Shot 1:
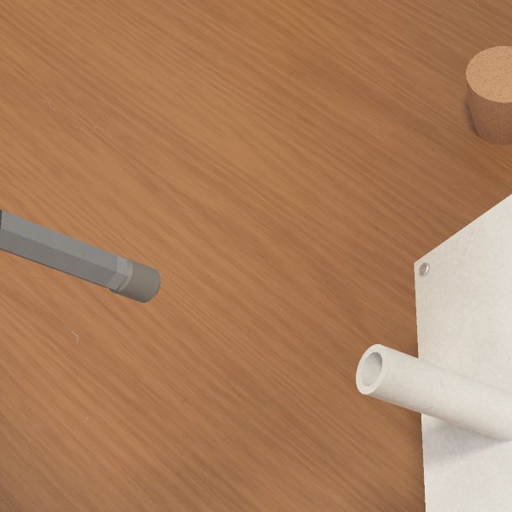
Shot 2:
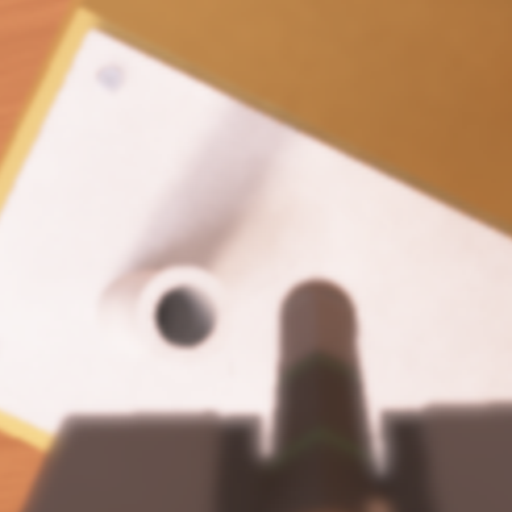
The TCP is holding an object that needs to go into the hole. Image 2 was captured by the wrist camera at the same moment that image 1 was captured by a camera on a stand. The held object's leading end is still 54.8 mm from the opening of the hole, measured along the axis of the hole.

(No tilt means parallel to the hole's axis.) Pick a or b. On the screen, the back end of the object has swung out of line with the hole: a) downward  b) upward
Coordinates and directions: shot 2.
a
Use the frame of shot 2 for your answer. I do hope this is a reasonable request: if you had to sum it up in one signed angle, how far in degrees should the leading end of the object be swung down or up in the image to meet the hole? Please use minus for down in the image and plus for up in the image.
-9°
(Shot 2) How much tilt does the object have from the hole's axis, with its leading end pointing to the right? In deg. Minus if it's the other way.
13
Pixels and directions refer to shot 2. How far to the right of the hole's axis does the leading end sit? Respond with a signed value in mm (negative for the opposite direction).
3.1
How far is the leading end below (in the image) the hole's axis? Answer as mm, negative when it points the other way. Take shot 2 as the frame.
-0.8
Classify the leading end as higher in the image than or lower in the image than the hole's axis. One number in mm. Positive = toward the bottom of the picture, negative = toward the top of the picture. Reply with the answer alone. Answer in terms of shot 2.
-0.8
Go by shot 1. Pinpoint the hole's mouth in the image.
[371, 369]
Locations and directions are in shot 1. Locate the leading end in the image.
[151, 287]
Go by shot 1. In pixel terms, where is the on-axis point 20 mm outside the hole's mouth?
[298, 343]
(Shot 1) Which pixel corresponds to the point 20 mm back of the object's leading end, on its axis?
[70, 256]
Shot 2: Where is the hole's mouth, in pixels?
[185, 316]
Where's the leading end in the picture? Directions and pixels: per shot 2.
[317, 314]
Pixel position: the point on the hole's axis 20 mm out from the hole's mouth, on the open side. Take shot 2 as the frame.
[215, 318]
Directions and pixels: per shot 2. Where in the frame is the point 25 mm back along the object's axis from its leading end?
[319, 366]
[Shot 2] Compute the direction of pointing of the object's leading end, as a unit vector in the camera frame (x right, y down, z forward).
[0.06, -0.11, 0.99]
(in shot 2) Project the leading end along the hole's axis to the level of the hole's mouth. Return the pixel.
[211, 310]
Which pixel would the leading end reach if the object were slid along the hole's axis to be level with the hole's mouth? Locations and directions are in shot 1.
[365, 362]
